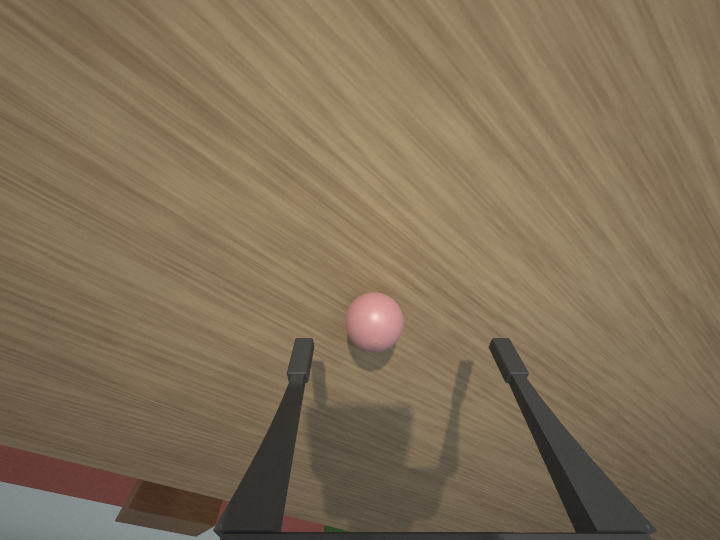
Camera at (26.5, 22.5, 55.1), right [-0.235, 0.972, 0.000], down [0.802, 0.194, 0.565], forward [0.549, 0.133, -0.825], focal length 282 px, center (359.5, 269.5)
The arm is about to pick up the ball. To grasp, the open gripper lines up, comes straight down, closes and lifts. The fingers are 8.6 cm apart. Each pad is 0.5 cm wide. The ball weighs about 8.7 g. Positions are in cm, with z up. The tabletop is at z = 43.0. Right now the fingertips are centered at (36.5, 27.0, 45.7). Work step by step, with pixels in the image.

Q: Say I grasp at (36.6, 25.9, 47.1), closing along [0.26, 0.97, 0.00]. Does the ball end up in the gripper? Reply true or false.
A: Open fingertips: (288, 332) and (455, 391)
Their height above the table: 4.1 cm
Way in: clear.
Between the pads: nothing. They close 1.0 cm short of it.
Answer: false
